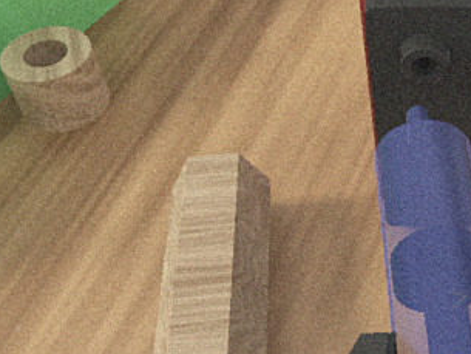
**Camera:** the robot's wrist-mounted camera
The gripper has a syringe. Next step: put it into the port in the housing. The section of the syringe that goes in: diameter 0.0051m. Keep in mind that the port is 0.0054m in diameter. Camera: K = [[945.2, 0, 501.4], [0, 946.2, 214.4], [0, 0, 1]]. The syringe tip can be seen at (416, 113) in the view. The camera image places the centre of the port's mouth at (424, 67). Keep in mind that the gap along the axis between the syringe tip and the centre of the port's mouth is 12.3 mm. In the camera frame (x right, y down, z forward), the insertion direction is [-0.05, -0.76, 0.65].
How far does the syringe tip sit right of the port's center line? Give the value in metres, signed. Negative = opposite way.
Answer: -0.0014

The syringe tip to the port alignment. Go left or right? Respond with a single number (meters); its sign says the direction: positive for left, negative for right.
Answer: -0.0014

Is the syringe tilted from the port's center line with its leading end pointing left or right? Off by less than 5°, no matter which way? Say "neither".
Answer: left

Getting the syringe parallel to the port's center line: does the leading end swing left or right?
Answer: right

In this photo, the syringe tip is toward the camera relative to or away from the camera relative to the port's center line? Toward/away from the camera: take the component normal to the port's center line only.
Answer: away

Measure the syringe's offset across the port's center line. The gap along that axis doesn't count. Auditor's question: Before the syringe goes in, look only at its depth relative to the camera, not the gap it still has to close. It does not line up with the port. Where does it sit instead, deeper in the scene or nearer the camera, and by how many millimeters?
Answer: Deeper in the scene, 1.5 mm
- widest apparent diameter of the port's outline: 26 px
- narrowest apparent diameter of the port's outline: 20 px
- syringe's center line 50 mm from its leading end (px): (447, 319)
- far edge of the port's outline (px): (424, 77)
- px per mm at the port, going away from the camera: 3.8
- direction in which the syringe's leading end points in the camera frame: [-0.16, -0.75, 0.65]
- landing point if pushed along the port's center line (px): (417, 72)
